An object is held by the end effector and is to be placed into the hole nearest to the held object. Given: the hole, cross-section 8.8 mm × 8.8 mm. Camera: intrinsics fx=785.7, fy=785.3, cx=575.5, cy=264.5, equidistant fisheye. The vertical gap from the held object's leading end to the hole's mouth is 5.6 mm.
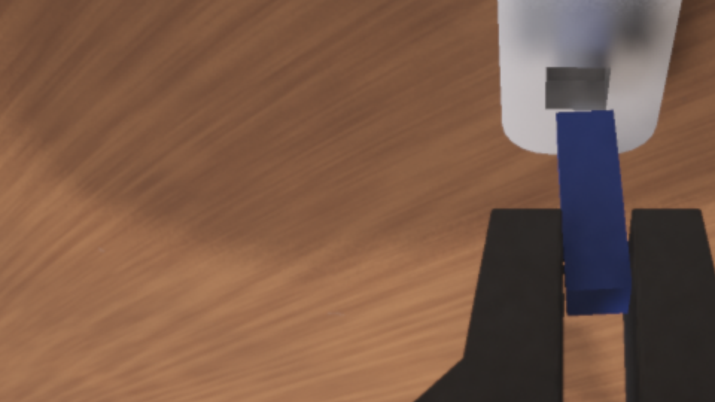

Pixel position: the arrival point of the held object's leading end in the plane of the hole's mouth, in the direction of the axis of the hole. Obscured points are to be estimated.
(583, 97)
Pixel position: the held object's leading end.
(584, 128)
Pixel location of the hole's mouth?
(577, 89)
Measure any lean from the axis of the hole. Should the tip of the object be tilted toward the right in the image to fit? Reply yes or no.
yes
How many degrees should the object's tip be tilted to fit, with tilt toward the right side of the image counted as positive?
2°
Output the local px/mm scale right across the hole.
7.2
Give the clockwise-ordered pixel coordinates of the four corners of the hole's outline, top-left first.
(545, 66), (611, 68), (606, 110), (544, 109)
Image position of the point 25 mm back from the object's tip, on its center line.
(597, 294)
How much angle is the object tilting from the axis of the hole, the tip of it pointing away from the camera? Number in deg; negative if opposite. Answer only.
-3
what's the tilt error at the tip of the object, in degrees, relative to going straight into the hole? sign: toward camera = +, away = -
+3°
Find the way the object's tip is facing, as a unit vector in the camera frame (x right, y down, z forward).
[-0.06, -0.89, 0.45]
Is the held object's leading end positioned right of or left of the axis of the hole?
Right
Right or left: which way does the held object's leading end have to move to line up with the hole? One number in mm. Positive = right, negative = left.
-1
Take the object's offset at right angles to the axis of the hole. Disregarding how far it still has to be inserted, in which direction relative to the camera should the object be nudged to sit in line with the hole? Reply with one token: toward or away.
toward
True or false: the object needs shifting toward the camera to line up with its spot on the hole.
True
